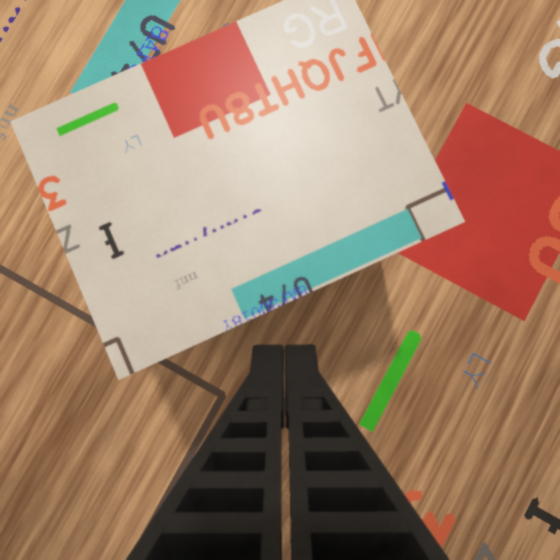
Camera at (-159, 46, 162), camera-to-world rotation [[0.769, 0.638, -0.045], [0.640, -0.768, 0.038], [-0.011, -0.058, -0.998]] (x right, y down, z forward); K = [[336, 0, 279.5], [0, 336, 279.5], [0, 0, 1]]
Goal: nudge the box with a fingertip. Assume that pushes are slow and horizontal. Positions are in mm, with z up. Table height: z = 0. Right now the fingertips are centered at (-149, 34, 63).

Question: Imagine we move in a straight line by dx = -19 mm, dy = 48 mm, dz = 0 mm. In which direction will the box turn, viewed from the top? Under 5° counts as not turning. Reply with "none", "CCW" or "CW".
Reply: CCW

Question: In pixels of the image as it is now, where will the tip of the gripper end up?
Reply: (338, 187)

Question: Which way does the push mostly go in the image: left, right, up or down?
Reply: up
